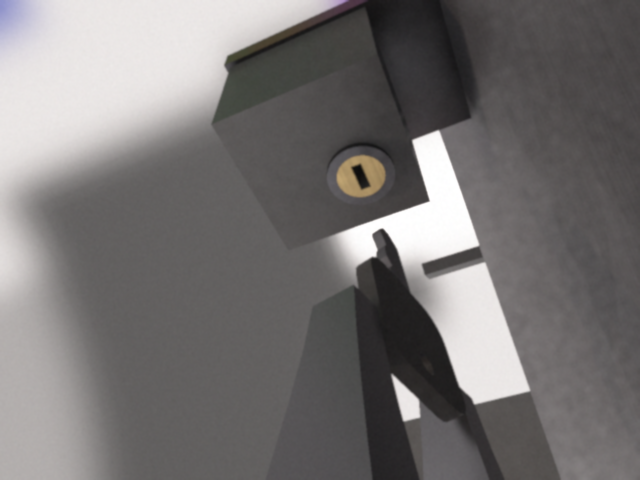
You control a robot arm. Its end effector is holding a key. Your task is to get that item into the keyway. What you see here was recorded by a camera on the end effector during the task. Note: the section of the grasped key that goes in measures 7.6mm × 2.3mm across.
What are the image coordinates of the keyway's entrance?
(361, 176)
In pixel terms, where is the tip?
(382, 233)
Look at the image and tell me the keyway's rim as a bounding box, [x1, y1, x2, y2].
[350, 163, 371, 190]
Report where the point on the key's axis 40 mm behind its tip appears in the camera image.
(417, 363)
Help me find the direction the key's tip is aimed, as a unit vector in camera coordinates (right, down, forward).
[-0.05, -0.56, 0.83]
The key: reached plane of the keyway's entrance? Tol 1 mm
no
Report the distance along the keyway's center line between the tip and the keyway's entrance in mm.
32.0 mm
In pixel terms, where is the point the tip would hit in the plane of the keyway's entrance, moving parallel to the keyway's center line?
(370, 161)
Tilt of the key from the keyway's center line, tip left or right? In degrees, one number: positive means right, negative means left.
-3
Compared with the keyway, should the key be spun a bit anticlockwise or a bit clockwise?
clockwise
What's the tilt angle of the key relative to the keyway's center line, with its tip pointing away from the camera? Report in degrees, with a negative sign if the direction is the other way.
5
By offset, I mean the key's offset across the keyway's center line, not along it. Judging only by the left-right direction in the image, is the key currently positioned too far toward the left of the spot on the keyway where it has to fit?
No
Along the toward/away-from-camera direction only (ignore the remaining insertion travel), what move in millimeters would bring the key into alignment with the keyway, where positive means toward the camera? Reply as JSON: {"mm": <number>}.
{"mm": -4.3}
